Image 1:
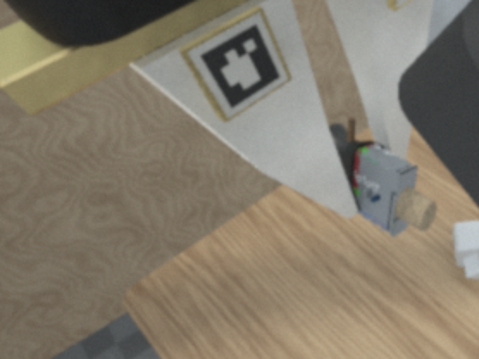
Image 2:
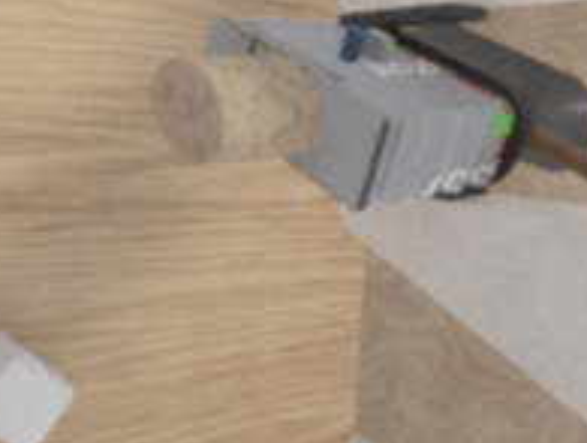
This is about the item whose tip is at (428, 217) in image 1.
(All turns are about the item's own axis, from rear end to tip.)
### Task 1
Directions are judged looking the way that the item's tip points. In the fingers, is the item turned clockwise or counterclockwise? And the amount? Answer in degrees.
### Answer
counterclockwise, 23.6 degrees

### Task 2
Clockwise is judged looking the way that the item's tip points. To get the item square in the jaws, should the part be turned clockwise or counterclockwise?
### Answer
clockwise
